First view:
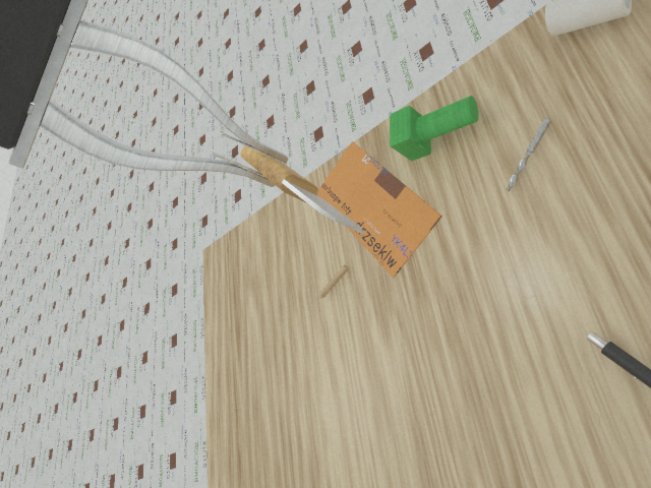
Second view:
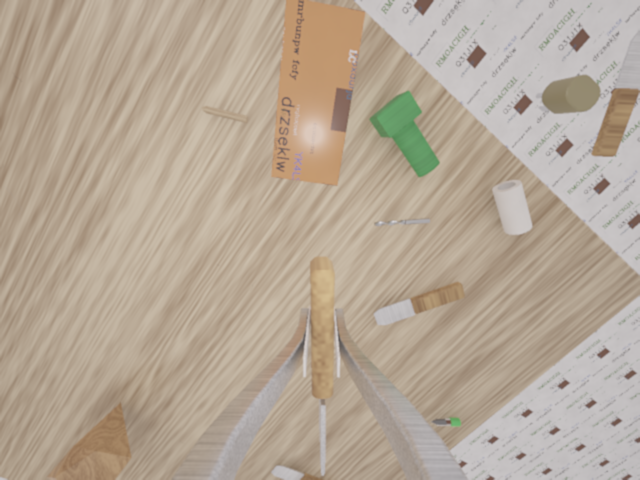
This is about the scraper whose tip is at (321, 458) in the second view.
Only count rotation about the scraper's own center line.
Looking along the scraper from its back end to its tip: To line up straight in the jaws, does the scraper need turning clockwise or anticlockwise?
Clockwise
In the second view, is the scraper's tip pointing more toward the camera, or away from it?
Away
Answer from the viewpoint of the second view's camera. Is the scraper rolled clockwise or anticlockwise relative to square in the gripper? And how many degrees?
3.0° anticlockwise
